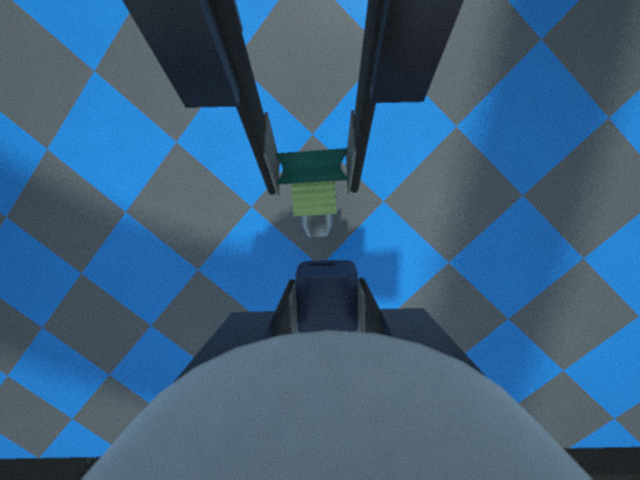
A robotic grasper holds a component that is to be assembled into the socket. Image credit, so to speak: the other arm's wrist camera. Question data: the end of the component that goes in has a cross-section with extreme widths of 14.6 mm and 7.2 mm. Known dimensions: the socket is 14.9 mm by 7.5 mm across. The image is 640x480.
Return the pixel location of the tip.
[317, 236]
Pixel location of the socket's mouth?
[322, 263]
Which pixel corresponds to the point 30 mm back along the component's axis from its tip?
[313, 169]
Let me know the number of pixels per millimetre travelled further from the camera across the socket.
0.5
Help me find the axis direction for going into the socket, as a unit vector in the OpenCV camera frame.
[0.02, 0.98, 0.18]
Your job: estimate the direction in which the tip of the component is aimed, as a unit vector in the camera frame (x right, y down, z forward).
[0.06, 0.98, 0.18]
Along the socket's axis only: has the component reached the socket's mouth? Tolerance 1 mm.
no
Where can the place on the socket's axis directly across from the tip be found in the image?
[321, 232]
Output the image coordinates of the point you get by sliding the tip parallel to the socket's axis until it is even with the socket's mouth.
[318, 270]
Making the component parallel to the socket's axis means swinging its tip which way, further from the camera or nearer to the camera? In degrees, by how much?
further, 0.6°
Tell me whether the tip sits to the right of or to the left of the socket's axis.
left
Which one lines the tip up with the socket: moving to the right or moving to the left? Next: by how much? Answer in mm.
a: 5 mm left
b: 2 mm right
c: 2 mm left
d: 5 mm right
b
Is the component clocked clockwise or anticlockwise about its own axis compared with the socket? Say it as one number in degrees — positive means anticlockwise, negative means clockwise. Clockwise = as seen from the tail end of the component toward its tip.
-3.3
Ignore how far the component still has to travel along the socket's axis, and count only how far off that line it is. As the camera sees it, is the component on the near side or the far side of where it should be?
the near side
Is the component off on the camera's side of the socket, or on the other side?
the camera's side
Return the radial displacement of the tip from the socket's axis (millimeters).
13 mm
